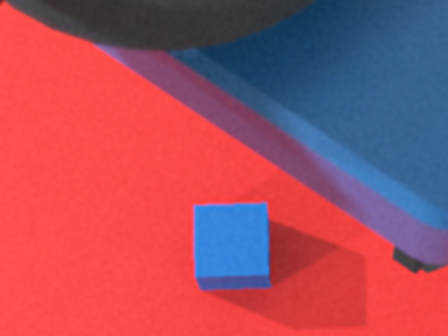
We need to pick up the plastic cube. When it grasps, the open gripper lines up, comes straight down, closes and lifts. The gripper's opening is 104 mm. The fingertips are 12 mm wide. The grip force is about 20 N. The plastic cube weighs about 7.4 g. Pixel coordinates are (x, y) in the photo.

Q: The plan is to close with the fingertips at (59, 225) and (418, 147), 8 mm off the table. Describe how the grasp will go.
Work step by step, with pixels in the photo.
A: Way in: clear.
The fingers overlap it by 12 mm from their tips.
They only catch its edge, so the first finger pushes it aside.
Answer: A finger catches its edge, and pushes it aside.
